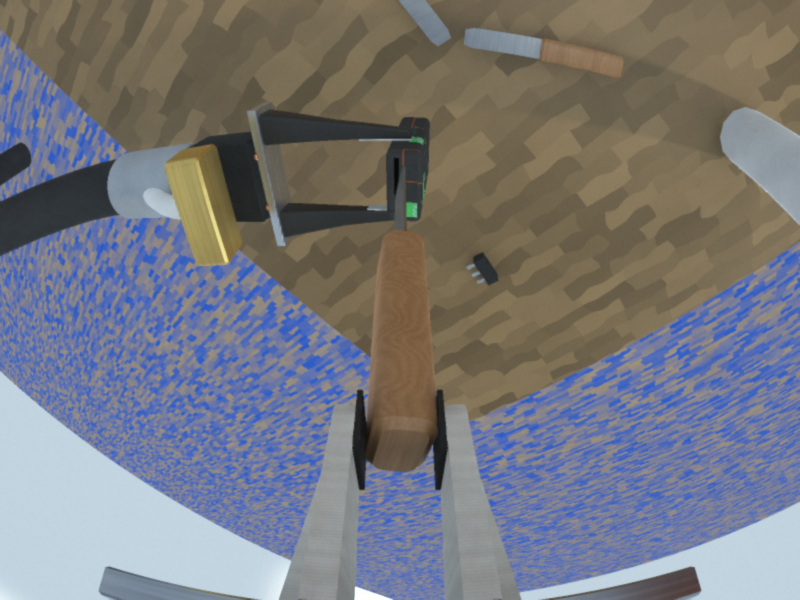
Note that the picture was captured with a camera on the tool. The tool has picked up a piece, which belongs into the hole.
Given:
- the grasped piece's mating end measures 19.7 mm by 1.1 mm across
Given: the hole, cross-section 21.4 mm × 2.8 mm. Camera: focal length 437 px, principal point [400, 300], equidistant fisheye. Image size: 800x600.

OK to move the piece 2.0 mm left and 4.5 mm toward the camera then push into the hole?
No. That move goes the wrong way. Tilt the piece's tail end 6.4° left and 2.6° away from the camera, pivoting on its tip. Turn it 11.2° counterclockwise, as seen from its tail end. Move the piece 2.0 mm left and 4.5 mm away from the camera. Then guide it straight in.

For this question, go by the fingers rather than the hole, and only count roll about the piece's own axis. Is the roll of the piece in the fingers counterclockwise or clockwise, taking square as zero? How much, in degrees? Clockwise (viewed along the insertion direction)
clockwise, 11.2°
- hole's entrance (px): [396, 176]
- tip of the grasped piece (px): [399, 178]
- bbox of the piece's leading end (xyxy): [396, 165, 403, 191]
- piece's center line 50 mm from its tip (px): [399, 226]
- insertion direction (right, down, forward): [0.12, -0.62, 0.77]
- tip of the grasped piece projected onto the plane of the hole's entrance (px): [402, 170]
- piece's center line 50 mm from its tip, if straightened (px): [384, 227]
